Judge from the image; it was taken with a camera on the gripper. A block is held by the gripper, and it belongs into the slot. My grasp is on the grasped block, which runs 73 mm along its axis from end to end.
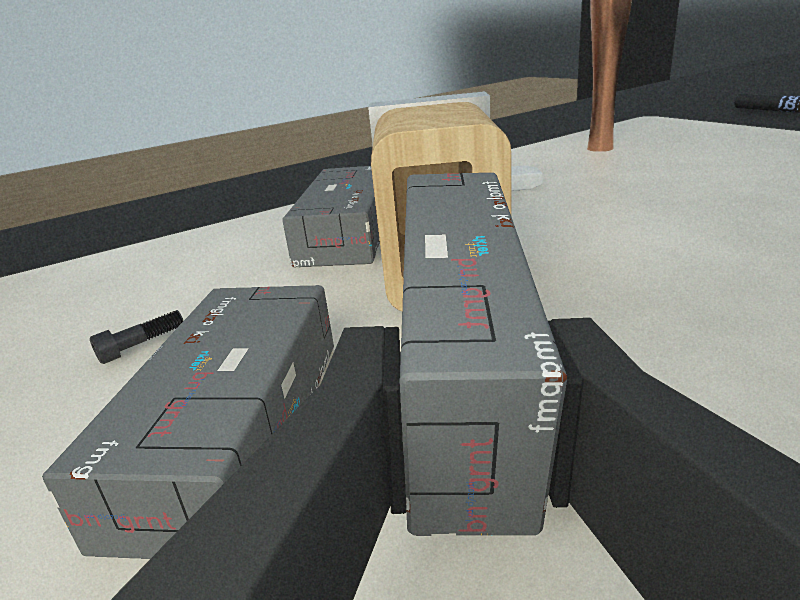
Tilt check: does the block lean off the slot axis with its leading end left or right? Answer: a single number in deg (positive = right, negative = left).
3.7
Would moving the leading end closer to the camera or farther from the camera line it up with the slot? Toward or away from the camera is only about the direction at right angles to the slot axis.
farther
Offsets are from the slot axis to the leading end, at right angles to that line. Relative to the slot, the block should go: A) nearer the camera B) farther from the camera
B
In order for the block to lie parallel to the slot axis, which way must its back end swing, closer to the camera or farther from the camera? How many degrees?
closer, 4.8°
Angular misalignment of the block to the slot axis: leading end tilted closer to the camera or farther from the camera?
closer
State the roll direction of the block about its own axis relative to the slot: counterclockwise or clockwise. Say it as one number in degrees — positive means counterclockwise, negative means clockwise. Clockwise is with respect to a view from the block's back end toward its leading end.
-3.0
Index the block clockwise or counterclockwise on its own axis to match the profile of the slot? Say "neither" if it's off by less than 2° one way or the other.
counterclockwise
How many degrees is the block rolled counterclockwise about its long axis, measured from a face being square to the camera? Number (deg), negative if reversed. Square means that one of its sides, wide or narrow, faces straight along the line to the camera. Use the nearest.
-6.8
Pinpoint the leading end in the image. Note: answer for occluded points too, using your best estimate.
[451, 236]
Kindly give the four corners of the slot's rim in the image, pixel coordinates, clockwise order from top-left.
[391, 167], [472, 160], [475, 273], [402, 280]
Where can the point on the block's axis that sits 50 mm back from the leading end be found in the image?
[466, 361]
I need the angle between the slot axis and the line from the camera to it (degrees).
19.8°
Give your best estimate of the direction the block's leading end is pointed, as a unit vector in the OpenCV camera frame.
[0.02, -0.54, 0.84]
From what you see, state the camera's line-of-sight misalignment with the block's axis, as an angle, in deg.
26.4°
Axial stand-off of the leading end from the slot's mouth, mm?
24.0 mm
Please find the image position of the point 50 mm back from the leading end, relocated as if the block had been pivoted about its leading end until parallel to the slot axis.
[479, 339]
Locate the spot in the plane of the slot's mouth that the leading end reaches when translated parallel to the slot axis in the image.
[443, 207]
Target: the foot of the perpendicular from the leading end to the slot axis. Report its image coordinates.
[442, 254]
